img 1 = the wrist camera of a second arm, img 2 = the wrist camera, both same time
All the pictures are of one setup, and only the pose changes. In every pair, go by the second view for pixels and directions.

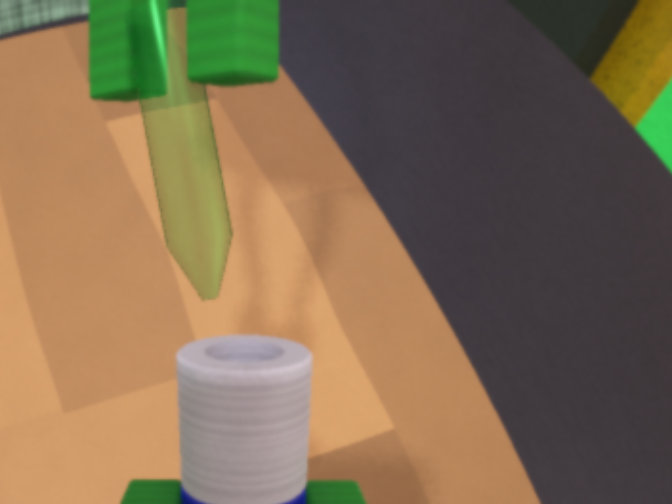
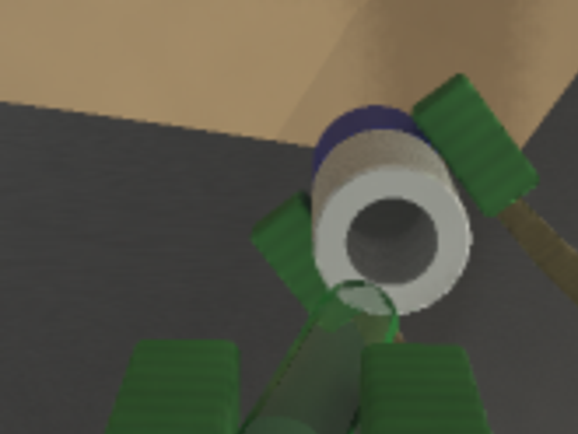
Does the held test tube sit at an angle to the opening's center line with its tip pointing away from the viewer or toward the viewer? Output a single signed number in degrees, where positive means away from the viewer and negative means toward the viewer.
2.6

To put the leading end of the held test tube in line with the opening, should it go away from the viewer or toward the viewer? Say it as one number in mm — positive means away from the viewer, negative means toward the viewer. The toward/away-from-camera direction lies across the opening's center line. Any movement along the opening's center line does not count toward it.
-2.9
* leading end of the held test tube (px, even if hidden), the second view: (370,293)
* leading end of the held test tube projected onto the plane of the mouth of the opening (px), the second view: (367,271)

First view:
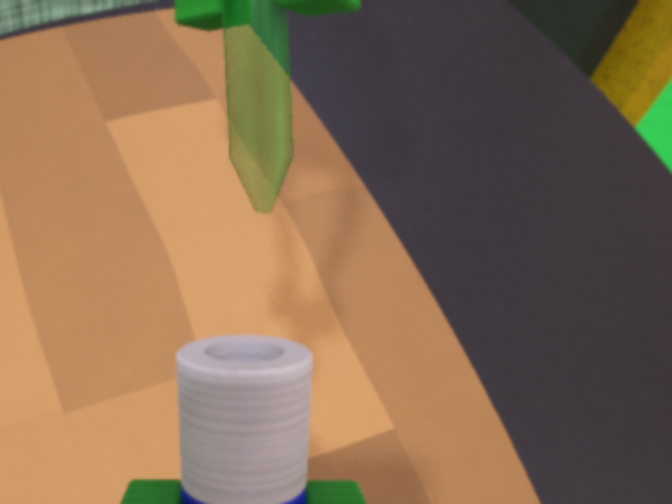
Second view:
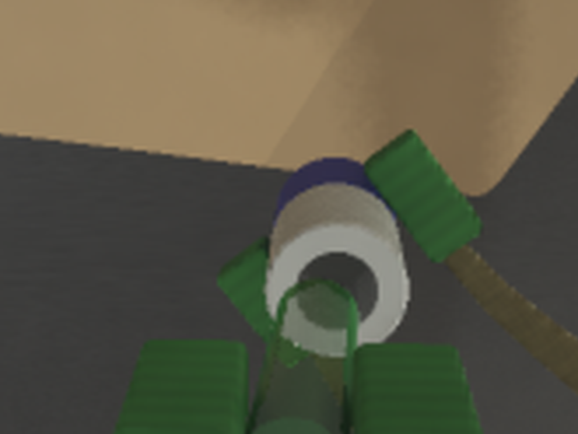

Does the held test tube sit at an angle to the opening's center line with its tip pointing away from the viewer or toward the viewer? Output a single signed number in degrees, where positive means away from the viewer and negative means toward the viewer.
0.2

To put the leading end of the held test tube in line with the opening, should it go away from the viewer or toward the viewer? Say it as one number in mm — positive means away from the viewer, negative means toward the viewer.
6.4
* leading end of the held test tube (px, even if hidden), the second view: (321,291)
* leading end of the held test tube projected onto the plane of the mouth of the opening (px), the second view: (321,241)

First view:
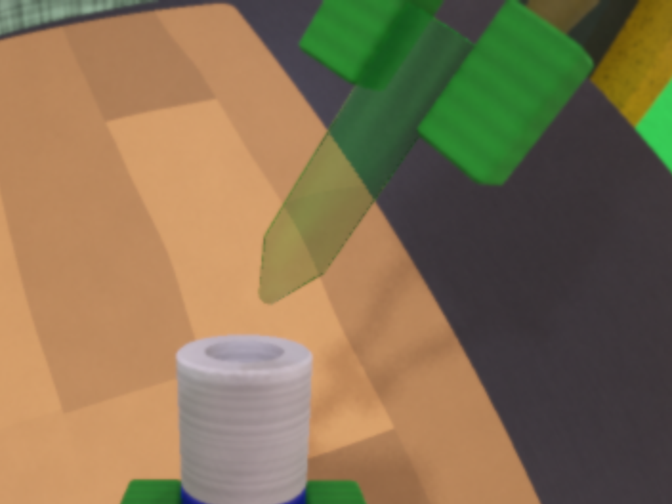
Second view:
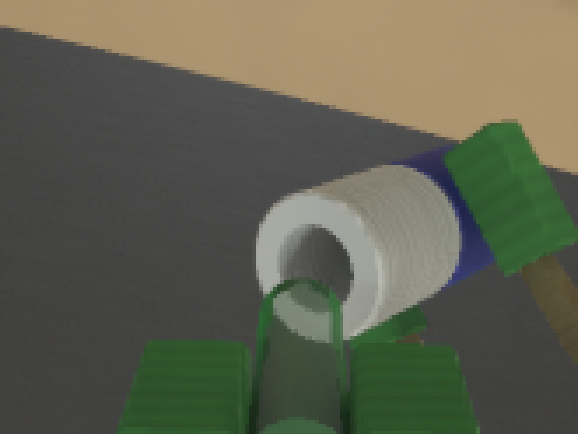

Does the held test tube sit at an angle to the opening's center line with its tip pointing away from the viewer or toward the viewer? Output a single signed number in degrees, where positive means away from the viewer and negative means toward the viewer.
30.6

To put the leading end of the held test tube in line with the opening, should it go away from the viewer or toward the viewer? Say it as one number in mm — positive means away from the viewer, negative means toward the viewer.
2.9
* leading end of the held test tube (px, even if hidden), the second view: (301,290)
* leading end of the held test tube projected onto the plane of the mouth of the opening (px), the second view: (339,274)

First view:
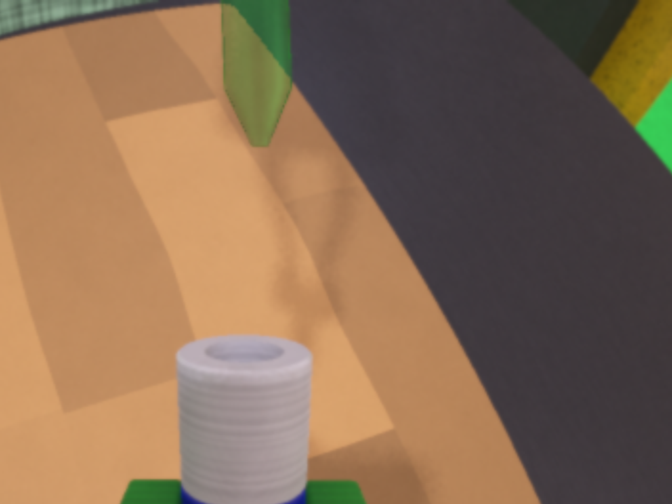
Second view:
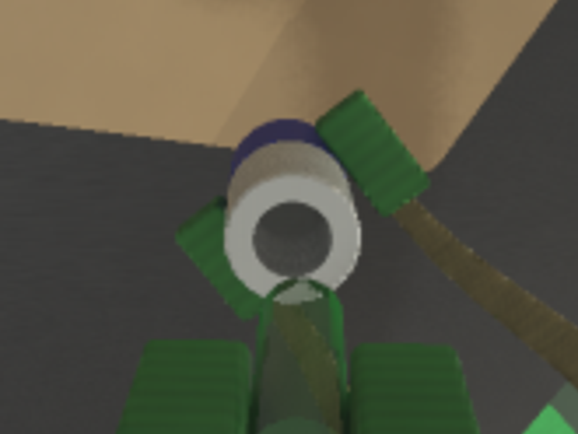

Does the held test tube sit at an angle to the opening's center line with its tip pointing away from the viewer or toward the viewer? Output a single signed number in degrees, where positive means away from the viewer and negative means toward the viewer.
0.4

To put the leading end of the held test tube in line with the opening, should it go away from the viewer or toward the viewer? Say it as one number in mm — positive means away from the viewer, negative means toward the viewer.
2.7
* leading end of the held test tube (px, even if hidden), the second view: (301,290)
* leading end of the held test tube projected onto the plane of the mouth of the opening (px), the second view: (294,219)

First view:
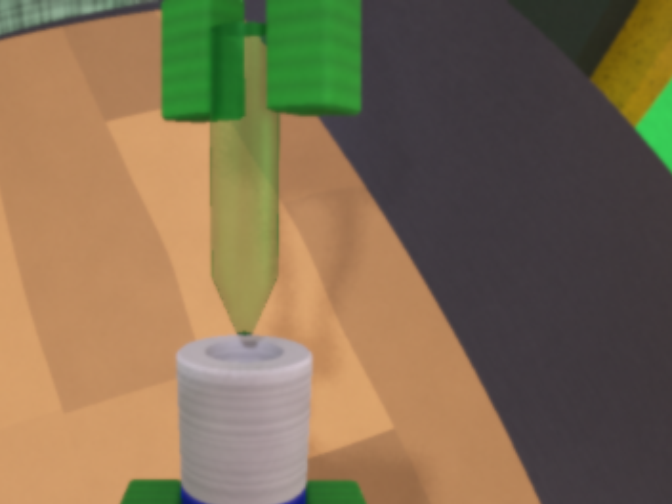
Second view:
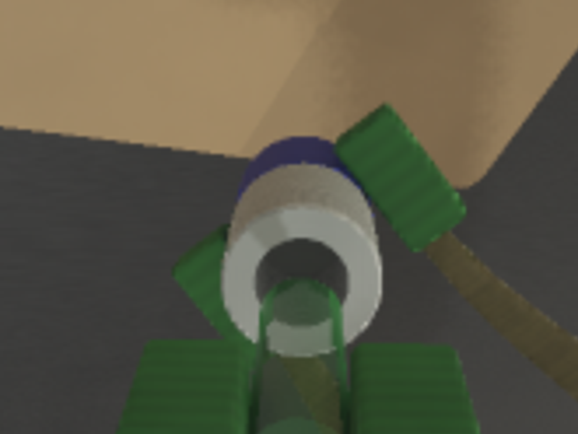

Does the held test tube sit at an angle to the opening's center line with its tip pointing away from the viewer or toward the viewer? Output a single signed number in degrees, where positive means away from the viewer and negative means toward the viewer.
0.0

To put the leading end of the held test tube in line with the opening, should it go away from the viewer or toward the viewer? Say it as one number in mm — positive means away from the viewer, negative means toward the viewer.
0.0
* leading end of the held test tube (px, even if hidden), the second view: (301,290)
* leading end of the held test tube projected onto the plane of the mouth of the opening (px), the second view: (301,283)
